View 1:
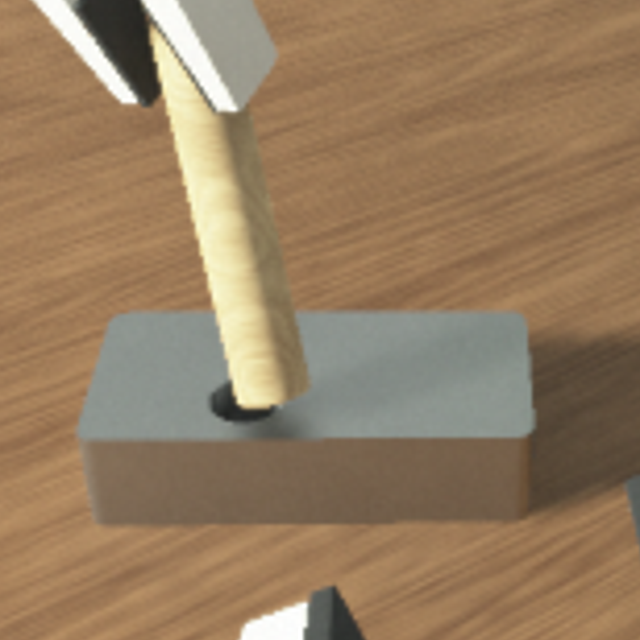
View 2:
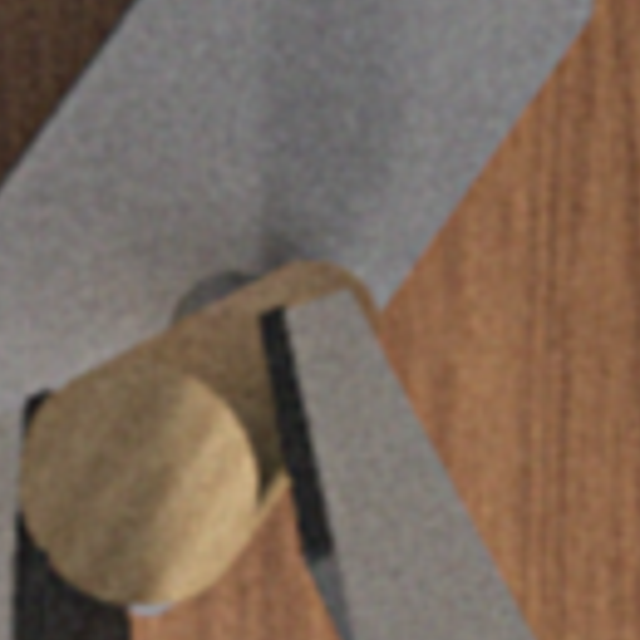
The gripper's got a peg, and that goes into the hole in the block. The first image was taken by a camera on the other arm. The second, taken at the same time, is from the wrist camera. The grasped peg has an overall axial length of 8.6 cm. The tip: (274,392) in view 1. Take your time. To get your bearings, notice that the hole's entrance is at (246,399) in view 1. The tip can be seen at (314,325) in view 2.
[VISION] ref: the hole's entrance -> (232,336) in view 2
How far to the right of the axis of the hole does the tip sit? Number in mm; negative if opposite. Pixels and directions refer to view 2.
8.8
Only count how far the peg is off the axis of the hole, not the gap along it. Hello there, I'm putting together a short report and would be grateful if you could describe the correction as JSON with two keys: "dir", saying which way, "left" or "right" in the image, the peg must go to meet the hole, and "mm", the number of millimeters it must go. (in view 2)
{"dir": "left", "mm": 8.8}
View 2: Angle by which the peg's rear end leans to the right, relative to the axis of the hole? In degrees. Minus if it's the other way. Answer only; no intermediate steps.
-19
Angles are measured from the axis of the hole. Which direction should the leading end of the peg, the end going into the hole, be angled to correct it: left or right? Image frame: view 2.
left
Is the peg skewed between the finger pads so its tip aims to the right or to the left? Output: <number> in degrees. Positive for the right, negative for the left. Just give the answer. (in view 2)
5
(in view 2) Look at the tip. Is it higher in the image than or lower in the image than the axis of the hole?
Higher
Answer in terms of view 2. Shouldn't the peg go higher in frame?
No
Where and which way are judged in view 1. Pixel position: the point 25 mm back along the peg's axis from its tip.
(248,279)
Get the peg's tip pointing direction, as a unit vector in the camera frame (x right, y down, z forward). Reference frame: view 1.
[0.16, 0.93, 0.32]
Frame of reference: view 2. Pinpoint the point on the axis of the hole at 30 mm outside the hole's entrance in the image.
(277,382)
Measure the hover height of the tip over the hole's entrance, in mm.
6.6 mm
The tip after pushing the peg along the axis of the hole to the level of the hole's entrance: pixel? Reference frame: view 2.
(303,317)
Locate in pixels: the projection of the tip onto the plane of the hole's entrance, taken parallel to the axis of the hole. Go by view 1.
(276,416)
